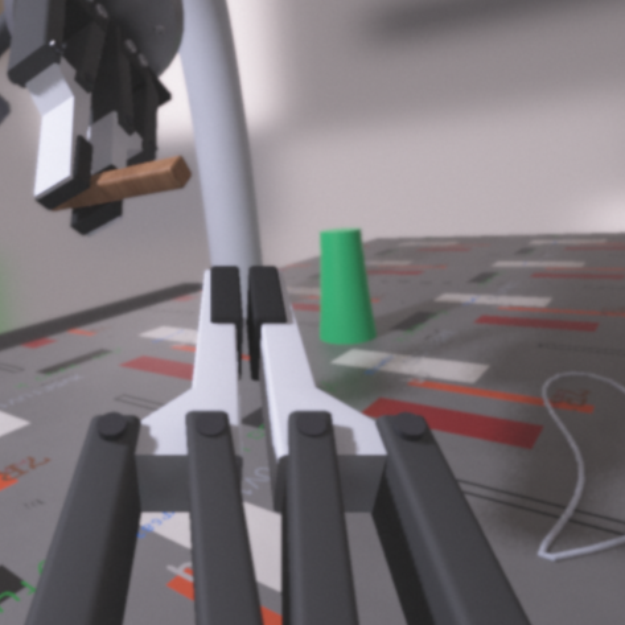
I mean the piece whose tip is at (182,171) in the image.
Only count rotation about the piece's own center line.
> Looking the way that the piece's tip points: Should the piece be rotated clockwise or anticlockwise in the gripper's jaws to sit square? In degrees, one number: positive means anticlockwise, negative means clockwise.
-18
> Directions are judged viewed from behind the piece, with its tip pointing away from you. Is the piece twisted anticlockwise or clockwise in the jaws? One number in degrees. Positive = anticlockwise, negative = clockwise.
18
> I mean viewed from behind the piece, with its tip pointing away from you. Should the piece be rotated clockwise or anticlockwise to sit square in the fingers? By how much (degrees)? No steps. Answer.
Clockwise, 18°
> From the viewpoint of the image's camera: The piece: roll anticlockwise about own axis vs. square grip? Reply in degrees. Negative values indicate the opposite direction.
-18
